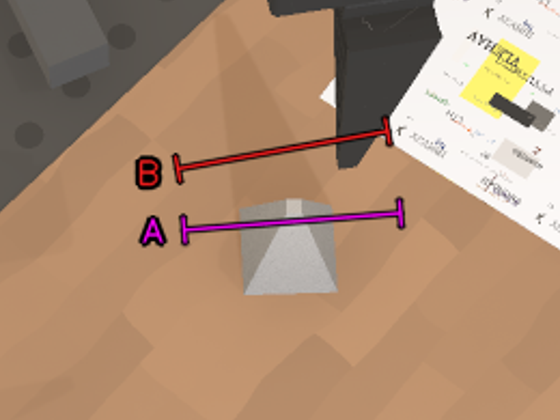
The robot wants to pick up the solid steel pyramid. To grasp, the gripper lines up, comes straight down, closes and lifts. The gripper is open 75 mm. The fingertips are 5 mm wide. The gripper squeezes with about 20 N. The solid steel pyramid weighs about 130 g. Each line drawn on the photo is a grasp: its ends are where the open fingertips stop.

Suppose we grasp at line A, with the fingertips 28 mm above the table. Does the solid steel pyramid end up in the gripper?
Yes
